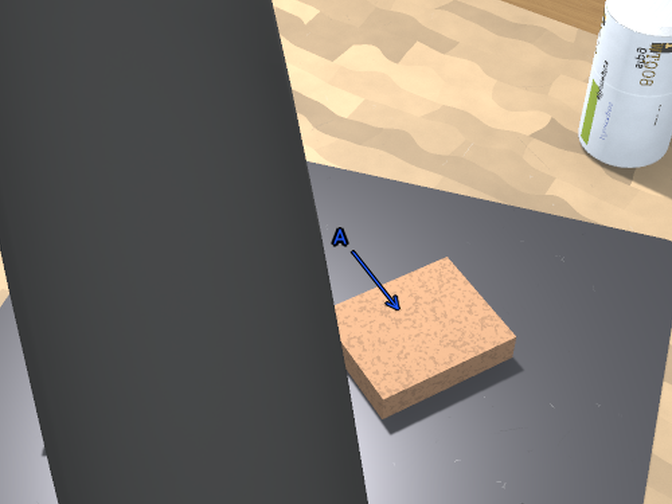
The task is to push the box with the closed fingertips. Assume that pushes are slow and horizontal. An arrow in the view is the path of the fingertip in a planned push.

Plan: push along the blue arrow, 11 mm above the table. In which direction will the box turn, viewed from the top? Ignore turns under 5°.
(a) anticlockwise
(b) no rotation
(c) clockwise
b
